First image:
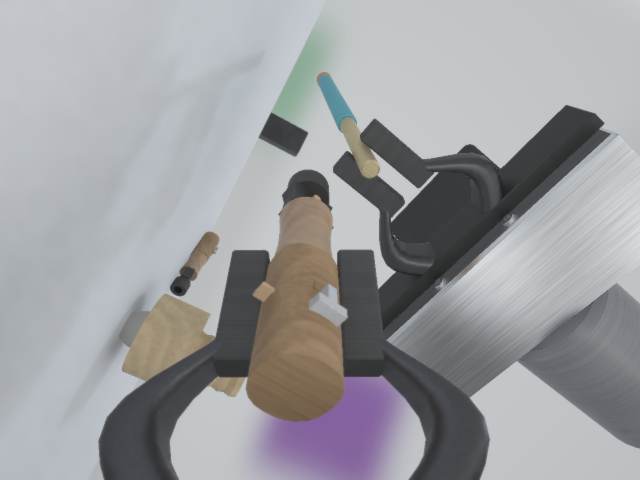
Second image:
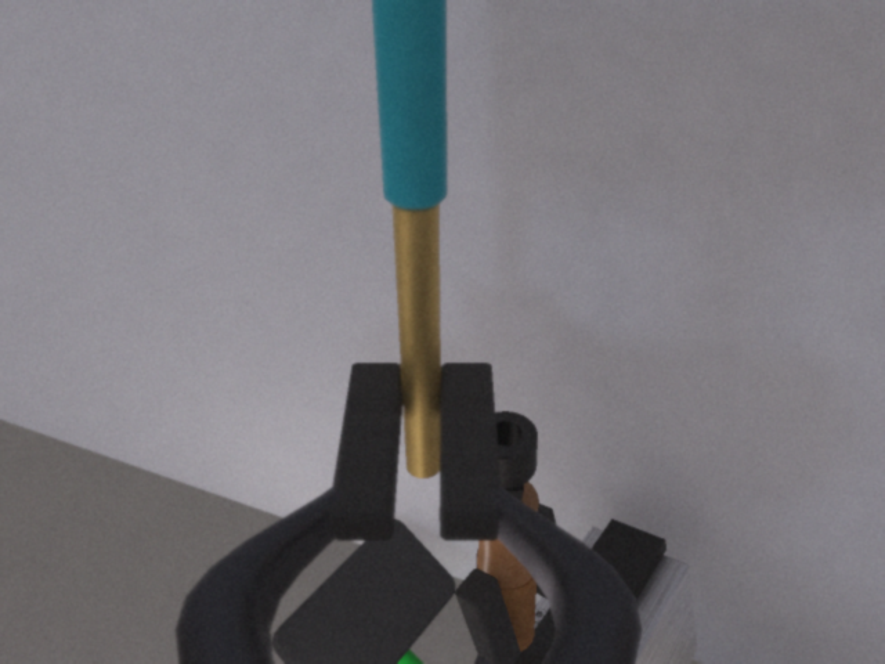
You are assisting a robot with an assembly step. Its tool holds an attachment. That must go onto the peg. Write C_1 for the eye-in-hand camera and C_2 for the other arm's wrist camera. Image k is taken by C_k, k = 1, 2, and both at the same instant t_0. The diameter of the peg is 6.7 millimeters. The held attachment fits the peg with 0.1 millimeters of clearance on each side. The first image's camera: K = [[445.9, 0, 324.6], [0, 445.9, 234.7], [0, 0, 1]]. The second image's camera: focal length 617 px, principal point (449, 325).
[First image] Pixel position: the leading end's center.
(308, 188)

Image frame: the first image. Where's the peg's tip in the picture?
(370, 169)

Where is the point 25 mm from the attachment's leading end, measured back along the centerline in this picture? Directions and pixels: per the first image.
(305, 225)

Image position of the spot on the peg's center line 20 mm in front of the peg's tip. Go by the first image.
(383, 195)

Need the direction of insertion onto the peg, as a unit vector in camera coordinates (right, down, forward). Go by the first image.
[-0.11, -0.50, 0.86]

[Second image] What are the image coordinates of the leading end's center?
(505, 433)

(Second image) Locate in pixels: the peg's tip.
(424, 467)

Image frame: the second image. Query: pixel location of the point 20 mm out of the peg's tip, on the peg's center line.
(426, 537)

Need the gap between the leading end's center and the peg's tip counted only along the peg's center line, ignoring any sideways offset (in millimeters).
4.4 mm

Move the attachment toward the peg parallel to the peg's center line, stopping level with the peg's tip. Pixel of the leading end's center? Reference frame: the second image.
(506, 417)

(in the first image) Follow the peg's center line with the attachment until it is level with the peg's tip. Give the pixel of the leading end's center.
(307, 183)

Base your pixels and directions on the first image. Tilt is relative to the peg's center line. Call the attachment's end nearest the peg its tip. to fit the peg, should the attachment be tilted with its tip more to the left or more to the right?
left

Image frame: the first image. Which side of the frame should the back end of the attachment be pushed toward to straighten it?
Right

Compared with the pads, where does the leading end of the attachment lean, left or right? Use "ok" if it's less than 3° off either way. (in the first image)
ok

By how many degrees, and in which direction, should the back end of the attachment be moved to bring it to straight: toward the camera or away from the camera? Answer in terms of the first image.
2°, away from the camera

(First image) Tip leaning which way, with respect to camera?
Away from the camera.
